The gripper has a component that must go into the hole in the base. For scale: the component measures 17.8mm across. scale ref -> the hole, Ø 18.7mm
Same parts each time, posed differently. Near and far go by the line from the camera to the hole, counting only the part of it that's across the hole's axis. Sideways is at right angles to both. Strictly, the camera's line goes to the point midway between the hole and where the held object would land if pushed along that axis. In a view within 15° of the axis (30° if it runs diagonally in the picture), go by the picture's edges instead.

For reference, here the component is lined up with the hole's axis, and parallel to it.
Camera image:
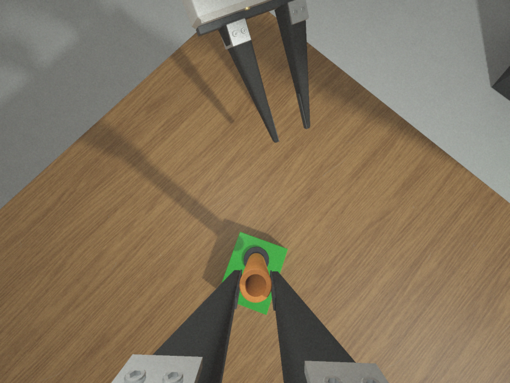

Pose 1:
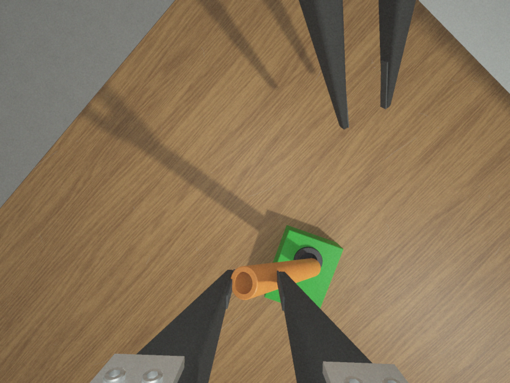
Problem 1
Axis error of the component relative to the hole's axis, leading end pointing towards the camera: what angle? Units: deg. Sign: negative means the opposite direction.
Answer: -28.1
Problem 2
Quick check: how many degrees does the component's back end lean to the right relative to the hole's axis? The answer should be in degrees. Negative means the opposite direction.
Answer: -16.2
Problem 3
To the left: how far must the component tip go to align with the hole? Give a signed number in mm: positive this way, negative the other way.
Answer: 0.3
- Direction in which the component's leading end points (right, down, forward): [0.47, 0.19, 0.86]

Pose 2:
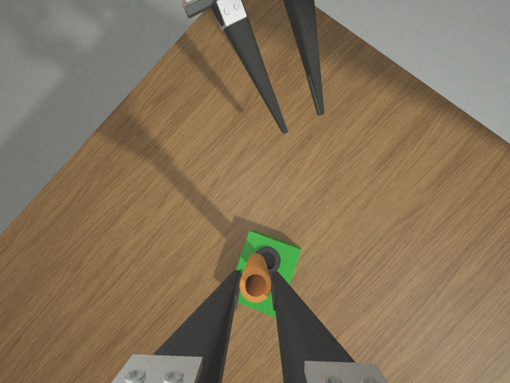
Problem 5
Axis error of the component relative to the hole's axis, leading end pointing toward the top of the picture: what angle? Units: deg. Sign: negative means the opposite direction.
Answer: -3.6
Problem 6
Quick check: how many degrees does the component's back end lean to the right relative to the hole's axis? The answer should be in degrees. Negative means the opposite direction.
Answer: 7.0
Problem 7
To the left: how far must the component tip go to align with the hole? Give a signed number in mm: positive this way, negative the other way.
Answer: -10.8
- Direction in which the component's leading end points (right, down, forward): [0.01, 0.18, 0.98]
